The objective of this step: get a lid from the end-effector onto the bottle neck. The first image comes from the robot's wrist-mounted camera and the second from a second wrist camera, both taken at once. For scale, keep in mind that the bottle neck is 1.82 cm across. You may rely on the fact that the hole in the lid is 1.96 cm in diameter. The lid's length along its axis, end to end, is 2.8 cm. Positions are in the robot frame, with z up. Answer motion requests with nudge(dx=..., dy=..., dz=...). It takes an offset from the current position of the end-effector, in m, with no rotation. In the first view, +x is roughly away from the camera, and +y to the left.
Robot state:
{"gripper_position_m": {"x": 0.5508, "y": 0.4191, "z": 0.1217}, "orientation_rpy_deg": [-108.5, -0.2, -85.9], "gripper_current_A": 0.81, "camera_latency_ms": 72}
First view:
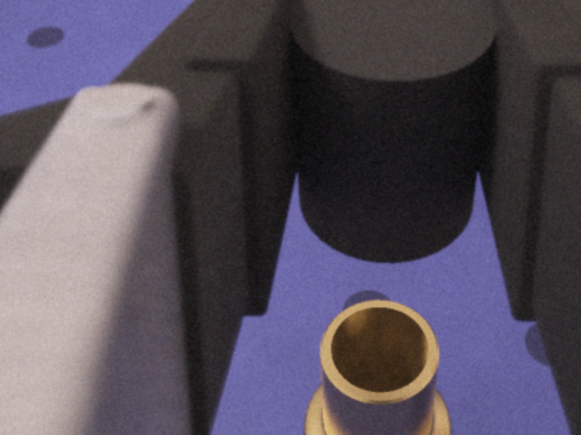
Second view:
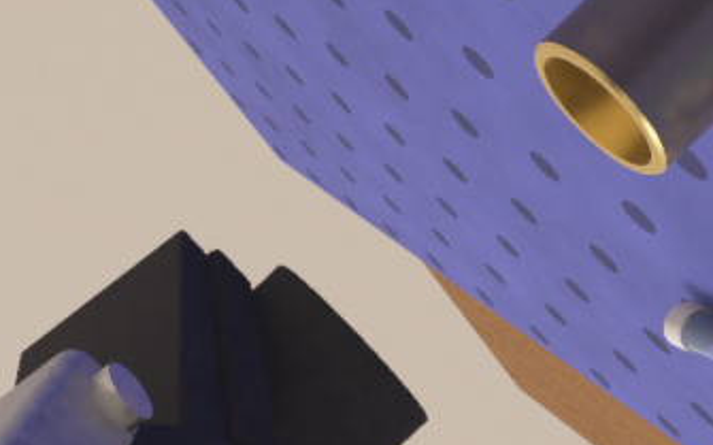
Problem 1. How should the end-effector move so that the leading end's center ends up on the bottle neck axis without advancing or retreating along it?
nudge(dx=0.0003, dy=0.0003, dz=0.0000)
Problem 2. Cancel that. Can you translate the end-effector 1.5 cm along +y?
nudge(dx=0.0000, dy=0.0150, dz=0.0000)
